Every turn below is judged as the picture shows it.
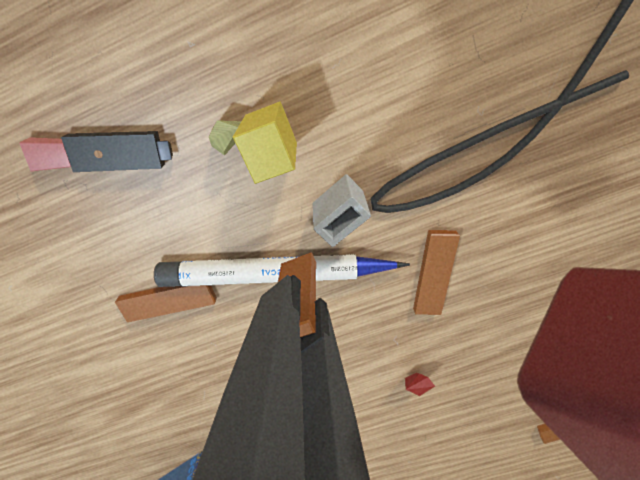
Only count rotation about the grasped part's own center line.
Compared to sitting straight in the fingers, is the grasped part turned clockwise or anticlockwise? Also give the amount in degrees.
21.0° clockwise
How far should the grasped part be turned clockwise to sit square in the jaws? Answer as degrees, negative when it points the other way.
-21.0
